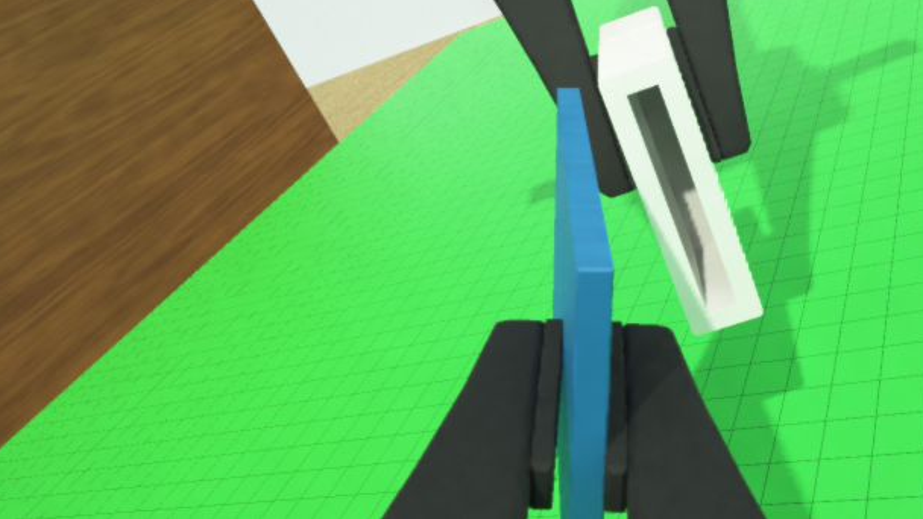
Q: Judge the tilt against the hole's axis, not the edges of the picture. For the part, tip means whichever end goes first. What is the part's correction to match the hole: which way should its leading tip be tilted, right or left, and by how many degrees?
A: Right, 4 degrees
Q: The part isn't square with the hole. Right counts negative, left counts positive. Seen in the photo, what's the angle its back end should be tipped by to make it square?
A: 4°
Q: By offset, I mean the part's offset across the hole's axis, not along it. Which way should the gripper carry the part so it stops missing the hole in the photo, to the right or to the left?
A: It should carry it to the right.
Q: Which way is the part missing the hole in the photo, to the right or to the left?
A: It's missing it to the left.
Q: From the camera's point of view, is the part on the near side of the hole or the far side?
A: The near side.
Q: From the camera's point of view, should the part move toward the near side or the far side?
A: Toward the far side.
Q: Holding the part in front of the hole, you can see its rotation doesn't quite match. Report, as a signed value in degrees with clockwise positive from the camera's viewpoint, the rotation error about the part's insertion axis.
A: +22 degrees
